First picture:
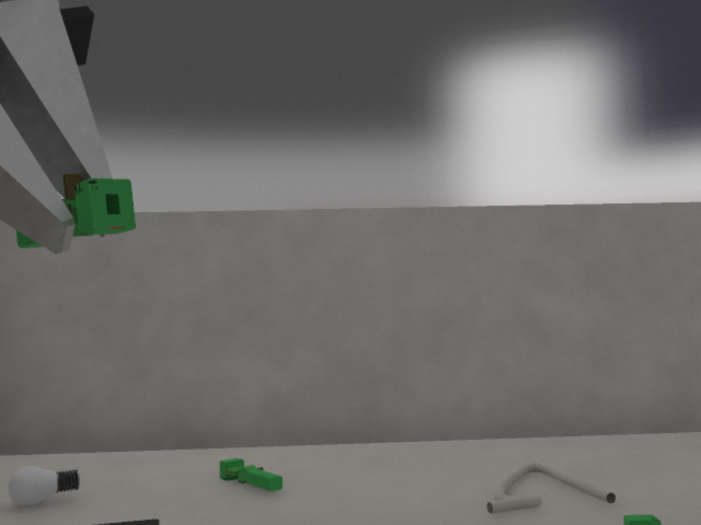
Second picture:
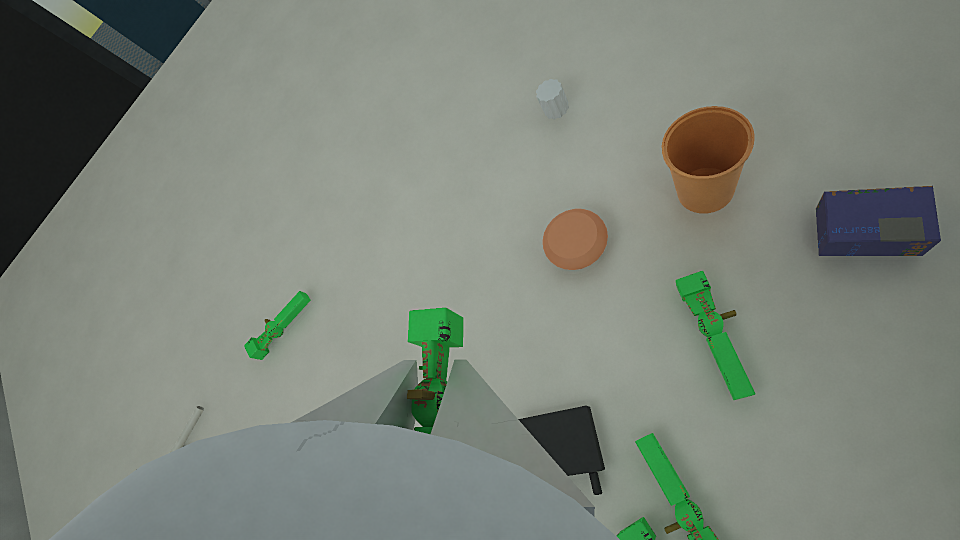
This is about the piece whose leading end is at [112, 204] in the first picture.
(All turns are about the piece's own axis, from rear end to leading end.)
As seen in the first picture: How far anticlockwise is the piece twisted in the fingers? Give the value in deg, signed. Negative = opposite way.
-17.6
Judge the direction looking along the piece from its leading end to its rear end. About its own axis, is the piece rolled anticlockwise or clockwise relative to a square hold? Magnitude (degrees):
clockwise, 17.6°
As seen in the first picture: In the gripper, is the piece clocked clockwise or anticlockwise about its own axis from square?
clockwise
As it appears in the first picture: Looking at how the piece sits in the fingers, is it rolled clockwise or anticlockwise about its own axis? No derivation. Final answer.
clockwise
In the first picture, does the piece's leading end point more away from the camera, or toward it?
toward
